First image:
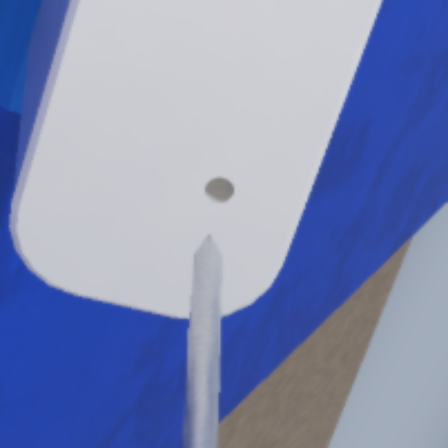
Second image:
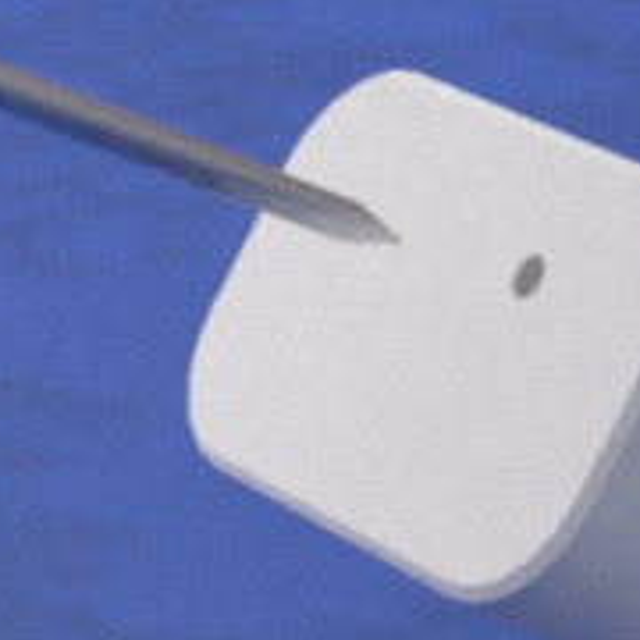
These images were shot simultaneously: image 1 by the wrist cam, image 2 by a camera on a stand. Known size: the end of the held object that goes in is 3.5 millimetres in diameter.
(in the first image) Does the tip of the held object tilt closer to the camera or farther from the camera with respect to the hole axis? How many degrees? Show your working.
If it were straight, the held object would be seen about 32° from end-on
It's seen about 31° from end-on
Its back end leans 32 - 31 = 1° closer to the camera, so its tip points farther from the camera
Final answer: farther, 1°
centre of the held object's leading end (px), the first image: [209, 235]
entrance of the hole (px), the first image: [219, 190]
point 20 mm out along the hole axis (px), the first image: [232, 277]
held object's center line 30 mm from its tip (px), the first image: [202, 387]
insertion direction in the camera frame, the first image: [-0.02, -0.37, 0.93]
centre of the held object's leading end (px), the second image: [400, 241]
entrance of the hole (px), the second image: [528, 276]
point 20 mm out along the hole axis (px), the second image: [339, 176]
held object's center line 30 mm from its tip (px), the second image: [87, 120]
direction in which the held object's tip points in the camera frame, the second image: [0.73, 0.31, 0.61]
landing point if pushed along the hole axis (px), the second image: [514, 301]
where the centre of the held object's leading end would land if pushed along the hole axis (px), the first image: [202, 185]
